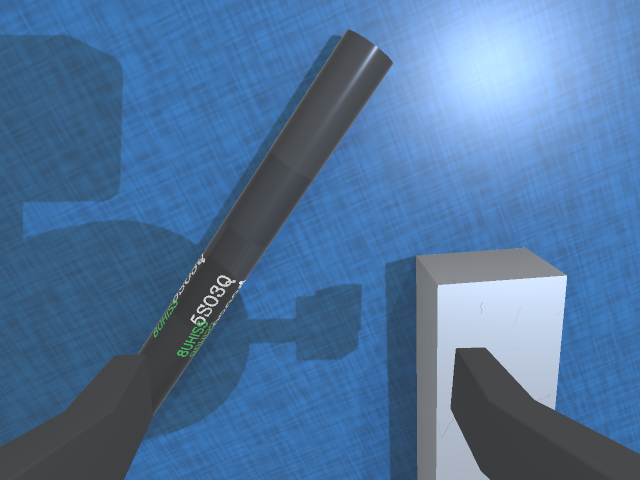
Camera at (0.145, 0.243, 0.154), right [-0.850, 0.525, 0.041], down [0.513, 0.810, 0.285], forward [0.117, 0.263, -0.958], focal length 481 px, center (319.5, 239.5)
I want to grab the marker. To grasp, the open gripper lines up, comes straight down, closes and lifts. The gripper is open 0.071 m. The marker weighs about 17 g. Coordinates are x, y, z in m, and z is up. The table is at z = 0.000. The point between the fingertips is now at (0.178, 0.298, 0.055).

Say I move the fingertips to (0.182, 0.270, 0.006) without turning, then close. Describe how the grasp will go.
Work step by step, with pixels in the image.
Open fingertips: (131, 238) and (356, 235)
Their height above the table: 0.006 m
Way in: clear.
The fingers overlap it by 0.010 m from their tips.
Width at the pads: 0.029 m
Once gripped, the pads press on it head-on.
Weight: about 17 g
Center of mass: (240, 242), 0.002 m horizontally from the middle of where it's gripped
The pads can hold that.
Answer: It's held firmly, and lifts cleanly.

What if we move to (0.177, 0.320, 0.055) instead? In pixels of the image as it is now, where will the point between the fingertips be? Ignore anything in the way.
(354, 446)

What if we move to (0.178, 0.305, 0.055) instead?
(320, 406)
